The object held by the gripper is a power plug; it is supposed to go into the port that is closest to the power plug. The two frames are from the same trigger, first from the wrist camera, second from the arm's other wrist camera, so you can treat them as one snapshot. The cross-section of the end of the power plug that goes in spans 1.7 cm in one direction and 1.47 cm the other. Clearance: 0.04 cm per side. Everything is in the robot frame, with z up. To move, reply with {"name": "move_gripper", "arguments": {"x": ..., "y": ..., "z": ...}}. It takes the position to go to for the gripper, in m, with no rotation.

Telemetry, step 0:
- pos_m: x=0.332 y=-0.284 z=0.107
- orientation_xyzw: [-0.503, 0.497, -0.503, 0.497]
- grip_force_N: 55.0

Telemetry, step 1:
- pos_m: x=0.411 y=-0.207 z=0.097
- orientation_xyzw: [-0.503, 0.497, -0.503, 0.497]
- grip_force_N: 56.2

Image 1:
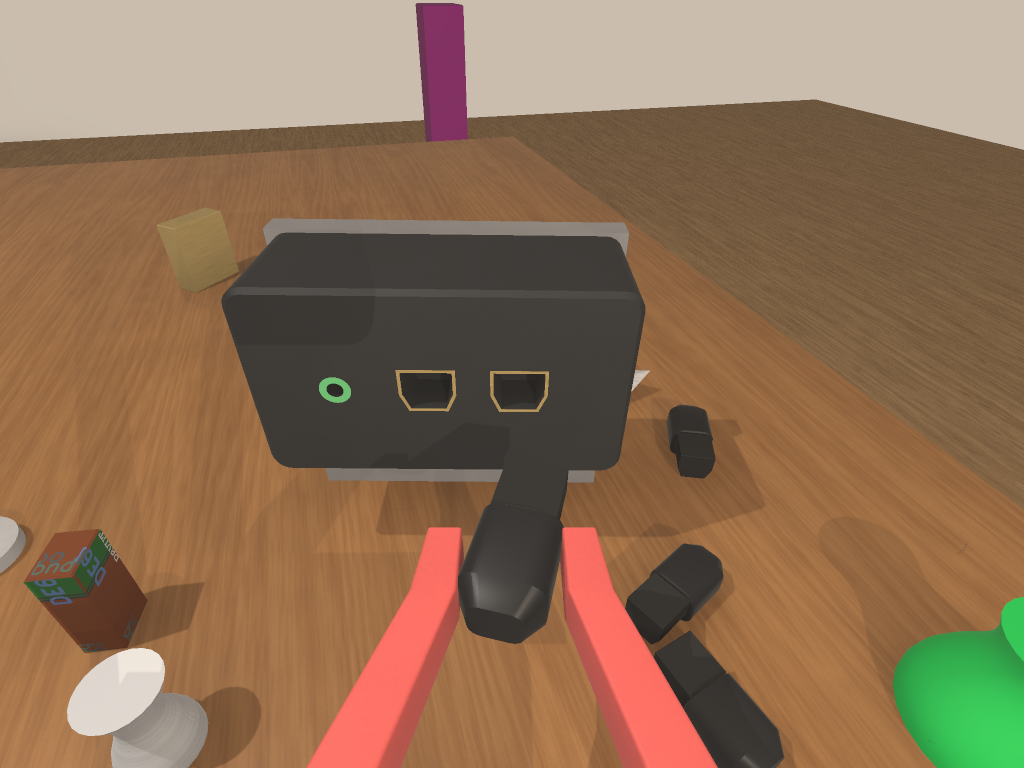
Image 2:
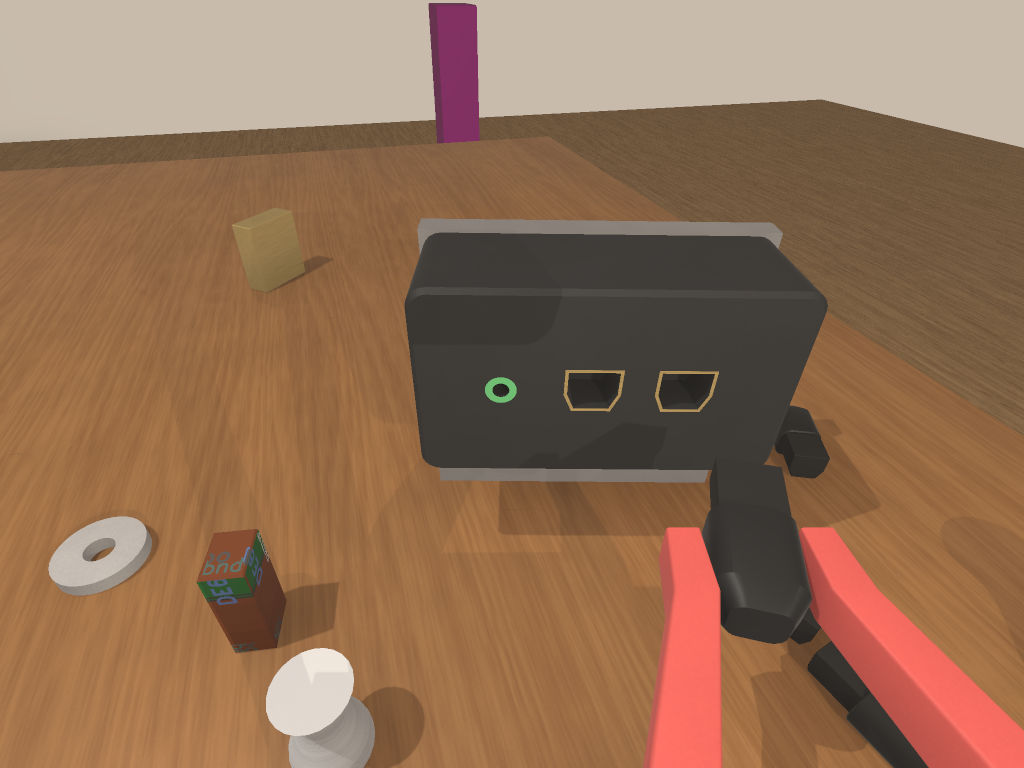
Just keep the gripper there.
{"name": "move_gripper", "arguments": {"x": 0.411, "y": -0.207, "z": 0.097}}
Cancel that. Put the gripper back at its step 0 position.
{"name": "move_gripper", "arguments": {"x": 0.332, "y": -0.284, "z": 0.107}}
